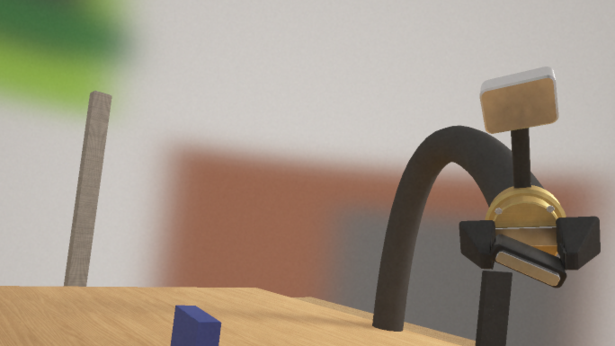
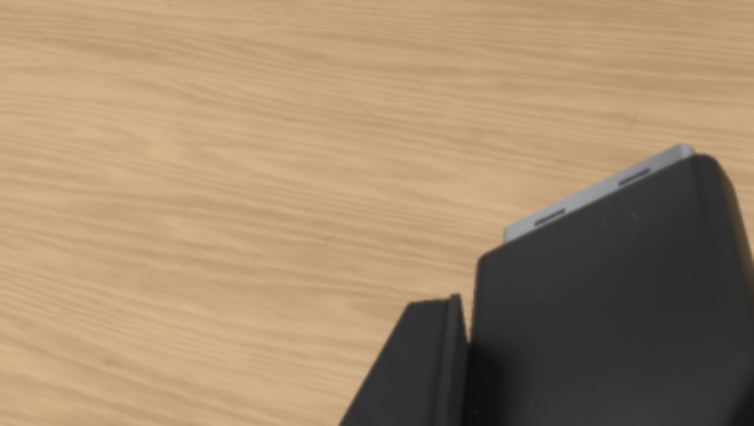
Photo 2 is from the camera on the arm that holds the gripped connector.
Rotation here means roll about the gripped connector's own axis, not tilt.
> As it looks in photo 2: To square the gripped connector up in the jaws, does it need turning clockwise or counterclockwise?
Clockwise
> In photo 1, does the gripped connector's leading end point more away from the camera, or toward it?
Toward
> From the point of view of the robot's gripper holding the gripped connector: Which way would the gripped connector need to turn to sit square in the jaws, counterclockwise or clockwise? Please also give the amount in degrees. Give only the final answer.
26.7° clockwise
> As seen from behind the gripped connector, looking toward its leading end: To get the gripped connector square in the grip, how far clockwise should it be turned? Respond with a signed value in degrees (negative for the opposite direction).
26.7
